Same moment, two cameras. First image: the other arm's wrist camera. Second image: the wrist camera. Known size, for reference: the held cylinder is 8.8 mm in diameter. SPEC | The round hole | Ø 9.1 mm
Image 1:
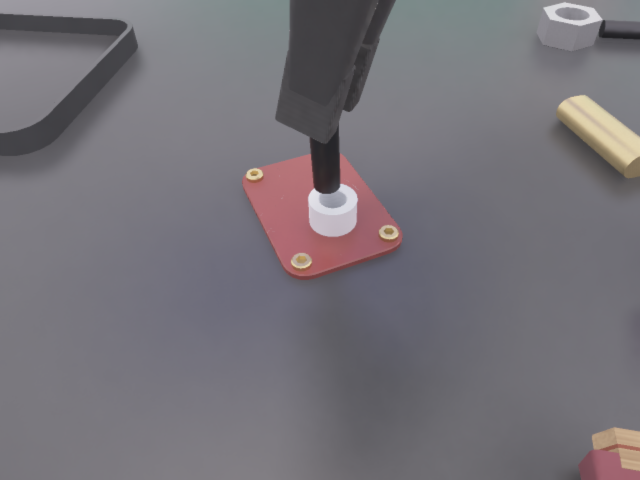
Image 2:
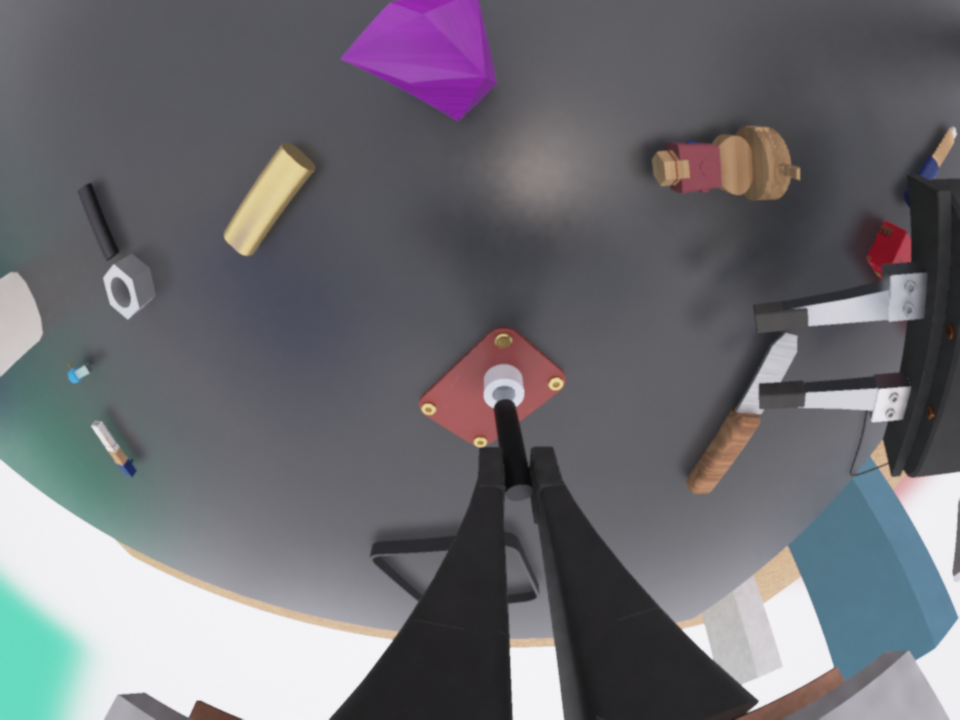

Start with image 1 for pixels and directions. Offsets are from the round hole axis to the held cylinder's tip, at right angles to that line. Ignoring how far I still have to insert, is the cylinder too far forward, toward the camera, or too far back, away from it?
It's too far back.

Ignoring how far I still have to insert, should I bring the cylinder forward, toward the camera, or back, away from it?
I should bring it forward.

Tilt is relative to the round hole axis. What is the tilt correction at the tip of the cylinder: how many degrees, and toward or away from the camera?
4° toward the camera

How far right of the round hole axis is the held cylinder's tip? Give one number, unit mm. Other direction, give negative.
-1.8
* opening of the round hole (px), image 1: [332, 198]
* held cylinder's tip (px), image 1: [327, 184]
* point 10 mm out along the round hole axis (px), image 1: [332, 174]
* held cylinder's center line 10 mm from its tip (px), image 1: [325, 160]
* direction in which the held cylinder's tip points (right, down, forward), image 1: [0.05, 0.65, 0.76]
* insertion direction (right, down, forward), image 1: [0.02, 0.71, 0.71]
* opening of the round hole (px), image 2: [503, 394]
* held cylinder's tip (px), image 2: [504, 407]
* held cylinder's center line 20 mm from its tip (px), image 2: [511, 444]
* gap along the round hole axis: 5.4 mm
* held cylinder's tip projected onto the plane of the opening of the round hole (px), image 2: [504, 398]
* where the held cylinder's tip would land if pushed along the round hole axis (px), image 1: [327, 197]
